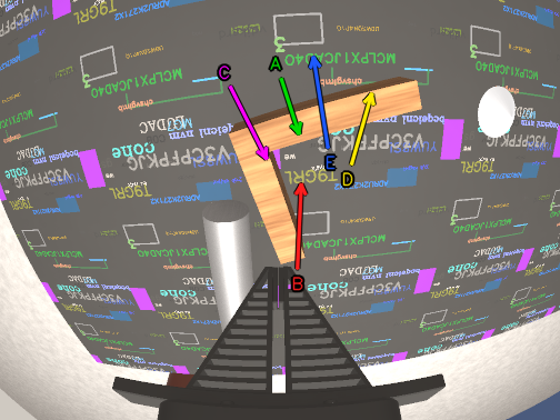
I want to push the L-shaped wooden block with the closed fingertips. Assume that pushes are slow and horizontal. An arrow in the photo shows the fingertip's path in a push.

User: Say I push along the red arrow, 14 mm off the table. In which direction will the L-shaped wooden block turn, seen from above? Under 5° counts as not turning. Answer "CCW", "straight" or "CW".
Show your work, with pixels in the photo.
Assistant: The push goes from (297, 268) to (301, 184).
In the photo, it goes mostly up.
The center of mass is at (303, 153).
The push's line passes through the center of mass.
Pushing up, through the center of mass, slides it with almost no turn.
Answer: straight
